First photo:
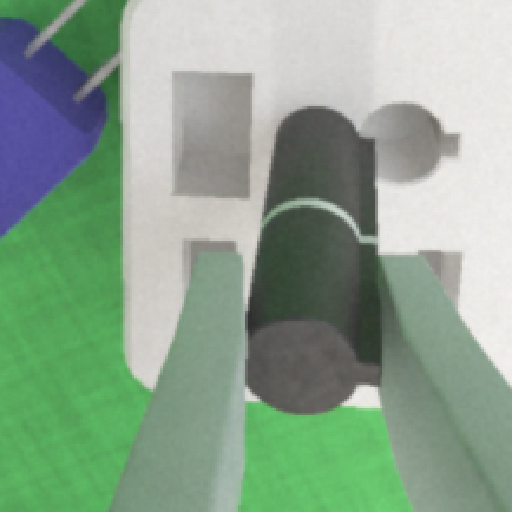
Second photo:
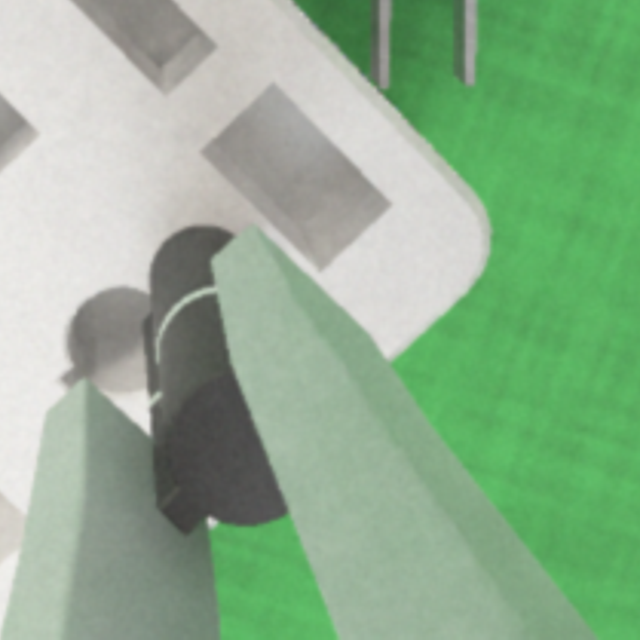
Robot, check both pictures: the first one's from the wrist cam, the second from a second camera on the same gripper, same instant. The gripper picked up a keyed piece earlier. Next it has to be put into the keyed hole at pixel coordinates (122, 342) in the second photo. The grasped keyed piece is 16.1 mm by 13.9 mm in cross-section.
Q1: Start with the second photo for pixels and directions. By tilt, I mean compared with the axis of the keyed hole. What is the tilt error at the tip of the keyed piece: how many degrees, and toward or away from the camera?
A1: 6° away from the camera

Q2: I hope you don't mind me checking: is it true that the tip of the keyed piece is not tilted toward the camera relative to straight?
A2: Yes

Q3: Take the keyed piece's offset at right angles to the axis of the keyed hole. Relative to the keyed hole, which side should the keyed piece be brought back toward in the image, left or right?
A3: Left

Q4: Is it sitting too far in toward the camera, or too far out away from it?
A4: Too far in toward the camera

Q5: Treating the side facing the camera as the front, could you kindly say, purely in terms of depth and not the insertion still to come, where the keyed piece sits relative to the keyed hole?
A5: In front of it

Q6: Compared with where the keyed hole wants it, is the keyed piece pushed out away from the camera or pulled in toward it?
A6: Pulled in
